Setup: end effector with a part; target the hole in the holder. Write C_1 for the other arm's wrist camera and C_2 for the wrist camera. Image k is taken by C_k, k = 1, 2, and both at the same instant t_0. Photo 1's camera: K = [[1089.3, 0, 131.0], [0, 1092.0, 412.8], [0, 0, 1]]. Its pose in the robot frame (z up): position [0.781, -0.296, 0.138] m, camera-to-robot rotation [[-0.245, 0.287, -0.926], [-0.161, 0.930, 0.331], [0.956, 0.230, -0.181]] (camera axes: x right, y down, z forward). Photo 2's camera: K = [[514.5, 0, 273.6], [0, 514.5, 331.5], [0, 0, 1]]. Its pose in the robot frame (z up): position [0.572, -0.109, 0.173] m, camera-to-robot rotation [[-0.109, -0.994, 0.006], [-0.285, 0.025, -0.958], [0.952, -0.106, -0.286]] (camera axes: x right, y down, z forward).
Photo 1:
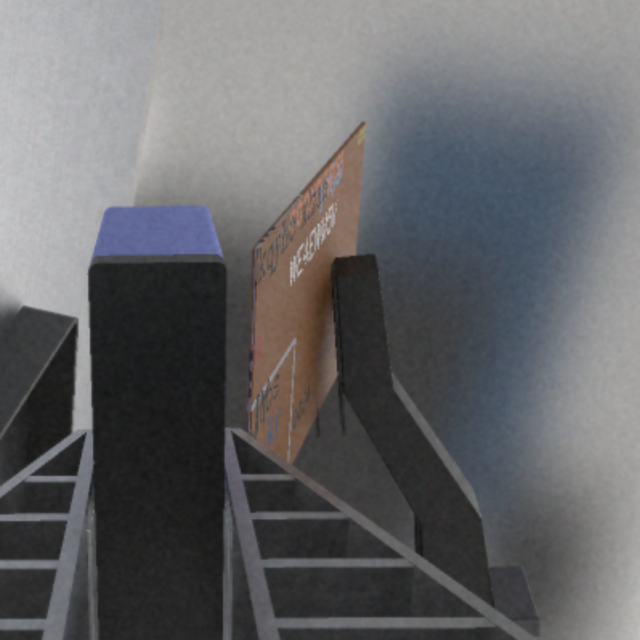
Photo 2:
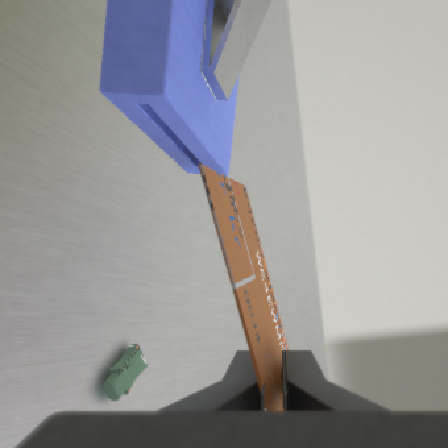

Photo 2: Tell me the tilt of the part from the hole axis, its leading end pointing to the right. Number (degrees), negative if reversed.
-22
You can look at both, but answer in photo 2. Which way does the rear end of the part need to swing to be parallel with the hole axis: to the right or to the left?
Left
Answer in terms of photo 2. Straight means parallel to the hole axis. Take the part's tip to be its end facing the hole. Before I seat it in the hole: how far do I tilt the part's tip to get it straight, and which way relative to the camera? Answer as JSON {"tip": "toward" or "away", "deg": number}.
{"tip": "away", "deg": 2}
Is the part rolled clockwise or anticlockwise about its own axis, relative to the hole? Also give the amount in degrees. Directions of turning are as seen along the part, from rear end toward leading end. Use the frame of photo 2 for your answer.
Anticlockwise, 2°
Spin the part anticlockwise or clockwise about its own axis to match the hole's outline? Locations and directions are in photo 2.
Clockwise
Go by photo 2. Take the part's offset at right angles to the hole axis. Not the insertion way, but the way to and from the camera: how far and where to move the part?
4 mm farther from the camera
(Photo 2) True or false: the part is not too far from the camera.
True
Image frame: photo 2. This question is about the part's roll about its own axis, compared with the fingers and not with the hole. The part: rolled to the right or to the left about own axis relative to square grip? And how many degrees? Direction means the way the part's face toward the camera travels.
Left, 8°
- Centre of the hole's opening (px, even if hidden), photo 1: [158, 431]
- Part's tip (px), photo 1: [249, 411]
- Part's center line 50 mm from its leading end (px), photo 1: [318, 300]
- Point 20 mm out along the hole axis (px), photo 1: [158, 390]
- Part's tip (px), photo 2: [226, 176]
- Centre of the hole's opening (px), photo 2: [178, 143]
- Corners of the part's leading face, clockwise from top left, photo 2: [199, 165], [203, 164], [244, 184], [241, 185]
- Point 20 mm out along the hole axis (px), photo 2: [171, 216]
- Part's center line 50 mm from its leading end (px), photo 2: [272, 348]
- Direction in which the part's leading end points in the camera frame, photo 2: [-0.25, -0.96, -0.15]
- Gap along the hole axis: 8 mm
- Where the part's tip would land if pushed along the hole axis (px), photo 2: [229, 148]
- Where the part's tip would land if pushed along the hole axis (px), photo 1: [253, 428]
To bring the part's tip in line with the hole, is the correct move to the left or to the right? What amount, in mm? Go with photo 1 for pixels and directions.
Left, 14 mm
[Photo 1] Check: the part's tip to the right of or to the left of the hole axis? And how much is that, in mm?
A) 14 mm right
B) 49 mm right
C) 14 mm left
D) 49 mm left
A
